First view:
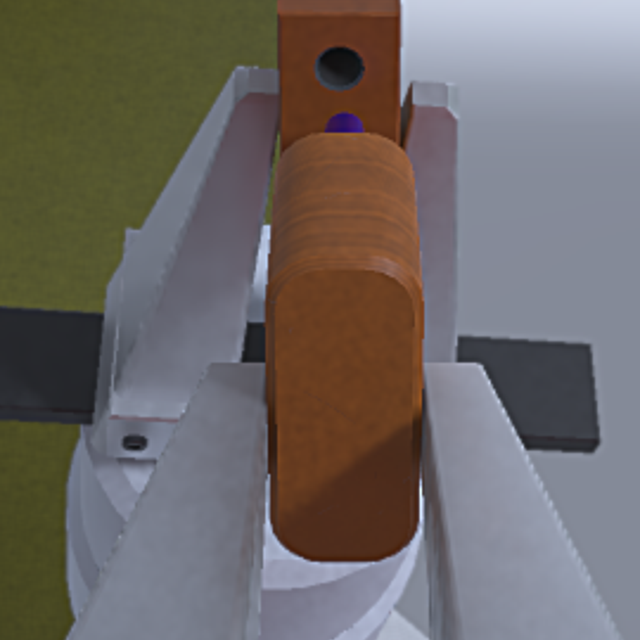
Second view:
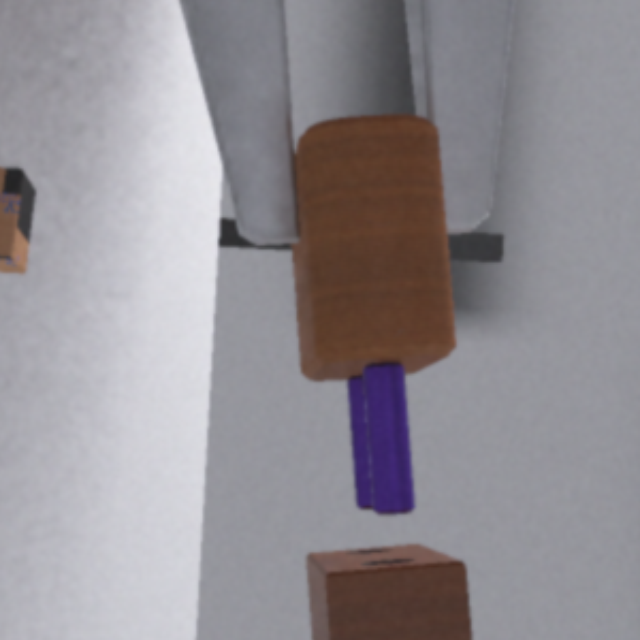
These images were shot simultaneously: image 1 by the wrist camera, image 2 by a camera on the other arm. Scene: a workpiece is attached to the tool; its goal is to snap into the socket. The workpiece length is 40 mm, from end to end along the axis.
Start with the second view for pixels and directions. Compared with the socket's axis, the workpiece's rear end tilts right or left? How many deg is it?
0 deg

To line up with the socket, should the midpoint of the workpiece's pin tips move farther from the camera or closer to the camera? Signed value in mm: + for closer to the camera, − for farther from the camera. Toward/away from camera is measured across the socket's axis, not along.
-4.9

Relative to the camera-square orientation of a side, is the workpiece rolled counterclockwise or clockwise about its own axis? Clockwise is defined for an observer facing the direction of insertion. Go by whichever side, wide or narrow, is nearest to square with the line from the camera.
Counterclockwise

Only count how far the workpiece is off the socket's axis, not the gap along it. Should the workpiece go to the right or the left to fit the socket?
It should go to the left.
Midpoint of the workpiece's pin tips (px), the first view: (344, 198)
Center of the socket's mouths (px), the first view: (339, 140)
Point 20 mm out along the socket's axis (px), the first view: (338, 232)
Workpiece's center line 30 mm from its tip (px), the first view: (344, 357)
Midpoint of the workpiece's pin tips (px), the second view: (384, 511)
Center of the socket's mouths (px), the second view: (377, 556)
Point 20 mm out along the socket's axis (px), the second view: (363, 378)
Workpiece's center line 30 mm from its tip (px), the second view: (363, 240)
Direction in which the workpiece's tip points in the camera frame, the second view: [0.08, 0.99, -0.11]
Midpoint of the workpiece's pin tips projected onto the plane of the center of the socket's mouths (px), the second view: (388, 558)
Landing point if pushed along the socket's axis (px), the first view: (344, 176)
